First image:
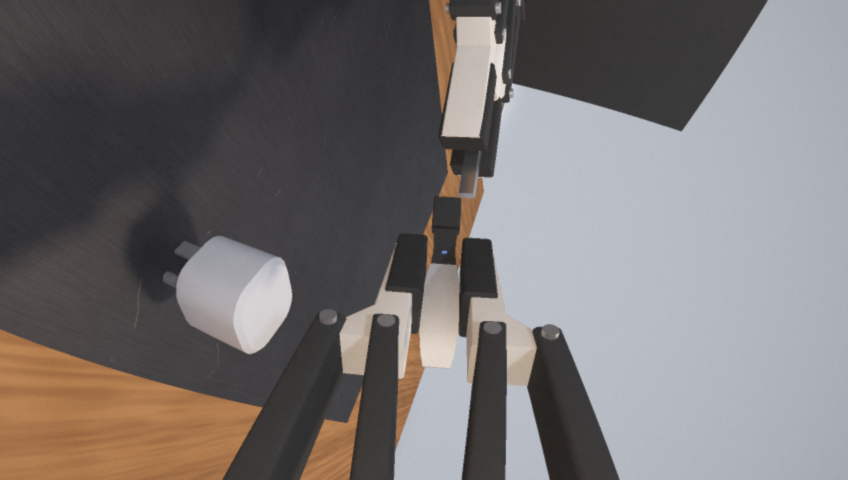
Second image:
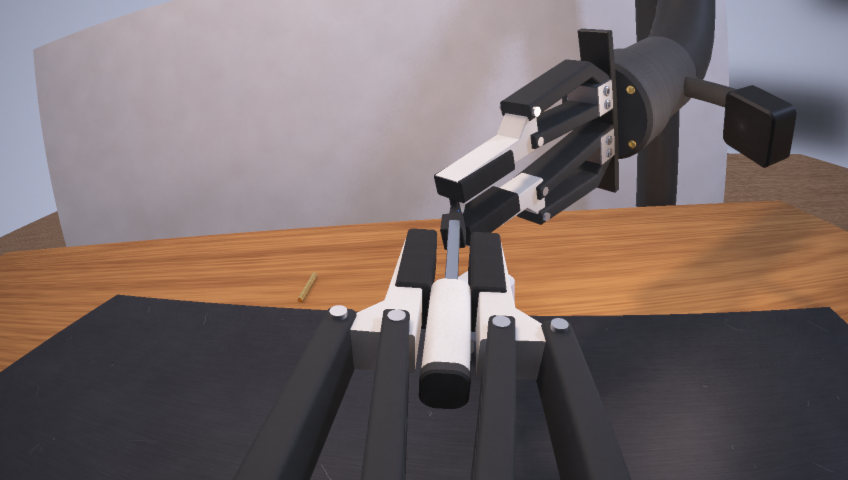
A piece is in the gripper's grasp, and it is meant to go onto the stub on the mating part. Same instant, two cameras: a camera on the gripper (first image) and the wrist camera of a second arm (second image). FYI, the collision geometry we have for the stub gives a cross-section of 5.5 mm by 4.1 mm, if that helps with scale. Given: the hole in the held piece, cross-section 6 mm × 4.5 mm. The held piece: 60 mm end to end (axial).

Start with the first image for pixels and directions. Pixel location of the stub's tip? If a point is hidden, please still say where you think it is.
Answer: (466, 195)

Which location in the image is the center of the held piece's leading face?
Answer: (447, 201)

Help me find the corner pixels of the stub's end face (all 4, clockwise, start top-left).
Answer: (458, 192), (473, 193), (474, 198), (460, 197)

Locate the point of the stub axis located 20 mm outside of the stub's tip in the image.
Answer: (458, 247)

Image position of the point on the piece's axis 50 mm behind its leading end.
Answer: (438, 338)

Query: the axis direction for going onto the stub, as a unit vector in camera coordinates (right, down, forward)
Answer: [0.18, -0.94, 0.29]

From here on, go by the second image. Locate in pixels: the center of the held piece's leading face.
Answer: (452, 239)

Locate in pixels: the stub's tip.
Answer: (454, 226)

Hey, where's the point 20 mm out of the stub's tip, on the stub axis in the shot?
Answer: (455, 204)

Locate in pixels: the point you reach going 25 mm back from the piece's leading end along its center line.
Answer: (455, 206)

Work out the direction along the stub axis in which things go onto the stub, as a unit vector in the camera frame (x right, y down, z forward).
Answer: [-0.08, 0.48, -0.88]

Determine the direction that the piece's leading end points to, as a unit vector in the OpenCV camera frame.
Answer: [-0.10, 0.57, -0.82]

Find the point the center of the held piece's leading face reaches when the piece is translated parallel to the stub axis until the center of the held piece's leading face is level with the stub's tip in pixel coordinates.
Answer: (452, 242)

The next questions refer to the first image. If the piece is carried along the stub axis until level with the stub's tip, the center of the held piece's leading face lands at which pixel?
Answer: (448, 194)

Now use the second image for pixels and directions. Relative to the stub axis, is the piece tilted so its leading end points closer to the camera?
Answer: No

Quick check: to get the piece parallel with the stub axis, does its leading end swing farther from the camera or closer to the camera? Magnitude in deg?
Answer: Closer, 6°

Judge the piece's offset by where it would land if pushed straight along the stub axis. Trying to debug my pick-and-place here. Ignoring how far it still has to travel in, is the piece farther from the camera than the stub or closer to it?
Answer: Farther

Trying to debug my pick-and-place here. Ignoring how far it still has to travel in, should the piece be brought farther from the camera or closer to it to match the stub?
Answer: Closer

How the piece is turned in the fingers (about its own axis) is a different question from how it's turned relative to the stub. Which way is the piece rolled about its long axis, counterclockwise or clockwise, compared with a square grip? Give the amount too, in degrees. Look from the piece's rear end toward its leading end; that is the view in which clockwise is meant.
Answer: 0°

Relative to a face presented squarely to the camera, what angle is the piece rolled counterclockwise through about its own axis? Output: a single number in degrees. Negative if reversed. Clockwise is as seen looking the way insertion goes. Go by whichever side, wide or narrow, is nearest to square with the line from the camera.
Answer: -14

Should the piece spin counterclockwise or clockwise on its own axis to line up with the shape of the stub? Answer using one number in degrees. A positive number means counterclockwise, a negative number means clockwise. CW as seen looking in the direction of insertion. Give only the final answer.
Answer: +12

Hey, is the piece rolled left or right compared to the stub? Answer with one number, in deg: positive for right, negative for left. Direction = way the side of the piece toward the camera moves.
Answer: -12
